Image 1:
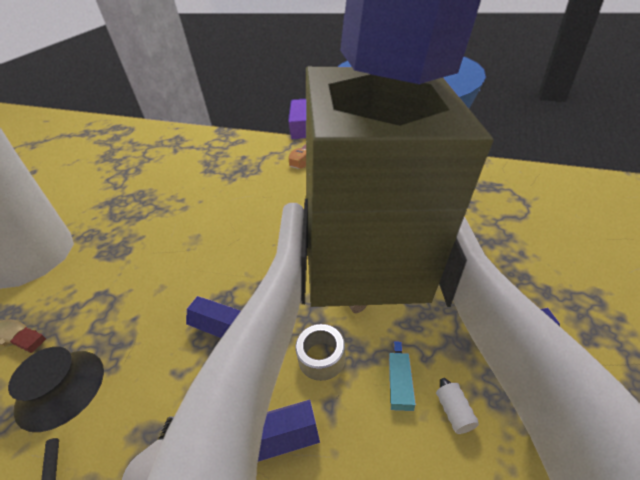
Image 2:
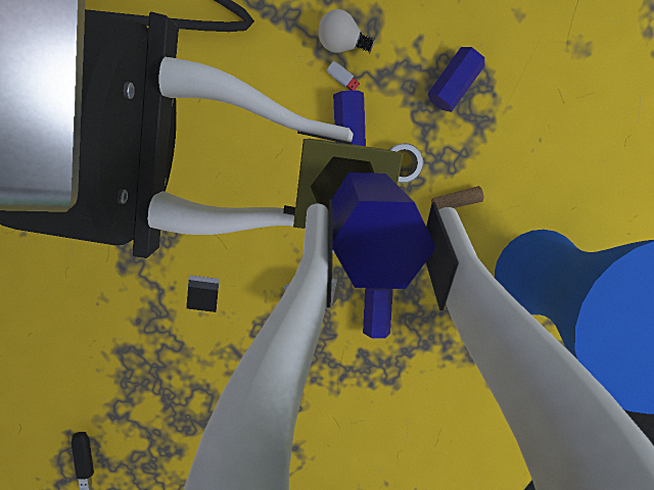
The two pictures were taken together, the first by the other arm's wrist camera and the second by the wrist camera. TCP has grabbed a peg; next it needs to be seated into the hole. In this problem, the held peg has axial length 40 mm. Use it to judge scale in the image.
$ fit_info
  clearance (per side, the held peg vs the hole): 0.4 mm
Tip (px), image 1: [397, 61]
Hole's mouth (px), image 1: [385, 96]
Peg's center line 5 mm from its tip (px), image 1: [403, 32]
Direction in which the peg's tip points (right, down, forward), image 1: [-0.08, 0.74, 0.67]
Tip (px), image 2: [365, 204]
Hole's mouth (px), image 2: [346, 191]
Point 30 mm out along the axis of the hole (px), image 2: [352, 208]
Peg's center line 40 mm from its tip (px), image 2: [383, 246]
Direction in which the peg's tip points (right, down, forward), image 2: [0.00, -0.33, 0.95]
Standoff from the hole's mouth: 4.2 mm
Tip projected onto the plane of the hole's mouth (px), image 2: [364, 202]
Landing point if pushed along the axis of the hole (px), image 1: [393, 83]
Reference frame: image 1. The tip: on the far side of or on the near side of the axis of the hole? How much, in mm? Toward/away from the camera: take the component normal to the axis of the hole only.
Far side, 6.7 mm
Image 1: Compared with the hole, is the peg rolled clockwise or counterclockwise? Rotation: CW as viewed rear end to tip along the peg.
Counterclockwise
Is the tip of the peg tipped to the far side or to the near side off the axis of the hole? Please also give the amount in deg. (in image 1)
Near side, 1°
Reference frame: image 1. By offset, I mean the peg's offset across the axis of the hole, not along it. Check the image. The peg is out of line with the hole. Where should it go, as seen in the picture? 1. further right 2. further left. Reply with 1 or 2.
2
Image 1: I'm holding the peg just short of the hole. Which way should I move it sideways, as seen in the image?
Left.
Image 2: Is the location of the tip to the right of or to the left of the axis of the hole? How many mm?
Right, 5.7 mm
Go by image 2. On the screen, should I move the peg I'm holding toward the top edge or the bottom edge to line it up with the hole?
top
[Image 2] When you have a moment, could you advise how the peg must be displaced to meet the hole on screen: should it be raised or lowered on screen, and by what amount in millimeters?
Raised, 3.6 mm
